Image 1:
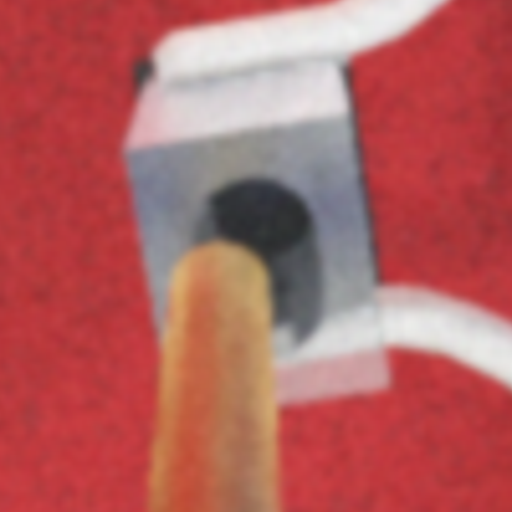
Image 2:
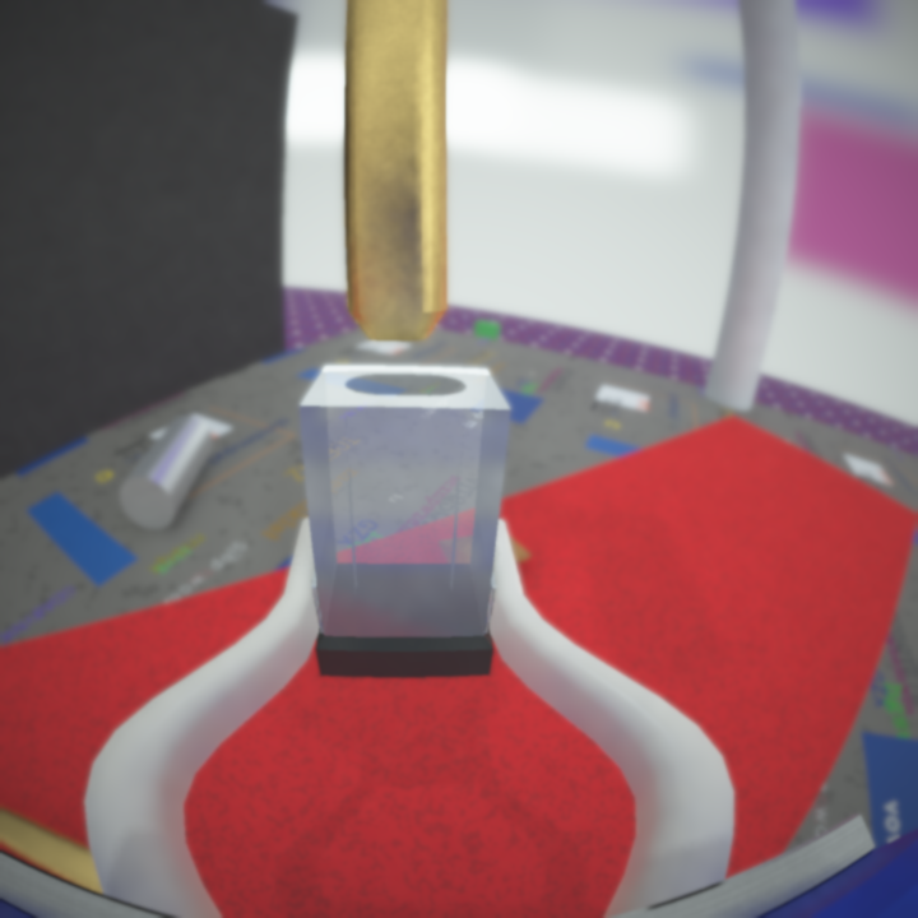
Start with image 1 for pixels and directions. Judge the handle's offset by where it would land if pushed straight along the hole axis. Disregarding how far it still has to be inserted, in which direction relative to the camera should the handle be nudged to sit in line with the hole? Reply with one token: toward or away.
toward
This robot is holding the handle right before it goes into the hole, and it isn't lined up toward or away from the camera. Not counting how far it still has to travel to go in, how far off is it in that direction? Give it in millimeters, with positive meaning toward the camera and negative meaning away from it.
-1.8 mm
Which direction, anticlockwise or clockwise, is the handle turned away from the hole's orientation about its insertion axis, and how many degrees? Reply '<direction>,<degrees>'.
clockwise,11
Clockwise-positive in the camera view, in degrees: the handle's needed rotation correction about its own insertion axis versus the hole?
-11°
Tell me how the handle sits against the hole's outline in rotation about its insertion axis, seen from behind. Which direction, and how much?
Clockwise, 11 degrees
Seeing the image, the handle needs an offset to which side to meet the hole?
The right
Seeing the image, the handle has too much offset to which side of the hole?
The left
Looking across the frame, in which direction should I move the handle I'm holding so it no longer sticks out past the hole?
To the right.
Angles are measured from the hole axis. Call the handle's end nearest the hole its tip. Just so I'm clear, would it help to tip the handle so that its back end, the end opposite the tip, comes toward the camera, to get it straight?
Yes
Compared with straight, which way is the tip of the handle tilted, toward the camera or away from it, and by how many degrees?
Toward the camera, 3°
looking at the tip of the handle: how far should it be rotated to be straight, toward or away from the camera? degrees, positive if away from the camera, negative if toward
+3°
